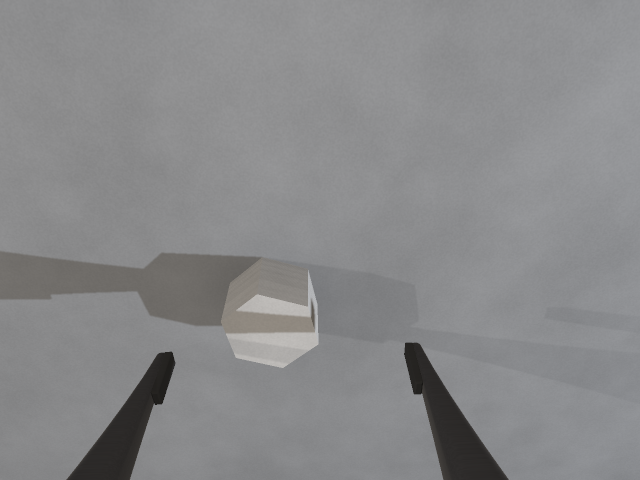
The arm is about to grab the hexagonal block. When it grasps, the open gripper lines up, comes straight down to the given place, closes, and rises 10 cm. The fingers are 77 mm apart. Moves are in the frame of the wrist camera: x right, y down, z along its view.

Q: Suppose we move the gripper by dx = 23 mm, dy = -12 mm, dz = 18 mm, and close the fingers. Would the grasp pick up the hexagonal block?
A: No

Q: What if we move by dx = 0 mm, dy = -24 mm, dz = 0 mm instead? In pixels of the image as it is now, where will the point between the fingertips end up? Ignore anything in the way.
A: (289, 281)

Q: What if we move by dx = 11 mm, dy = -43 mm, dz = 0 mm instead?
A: (322, 225)

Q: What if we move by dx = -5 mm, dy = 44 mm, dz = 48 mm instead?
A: (286, 425)

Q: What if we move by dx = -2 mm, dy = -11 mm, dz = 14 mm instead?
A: (286, 312)

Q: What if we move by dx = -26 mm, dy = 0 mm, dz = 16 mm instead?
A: (222, 341)

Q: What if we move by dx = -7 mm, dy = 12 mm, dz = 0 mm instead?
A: (269, 387)

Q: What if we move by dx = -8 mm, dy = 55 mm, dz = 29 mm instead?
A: (275, 471)

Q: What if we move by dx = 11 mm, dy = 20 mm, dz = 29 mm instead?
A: (323, 384)
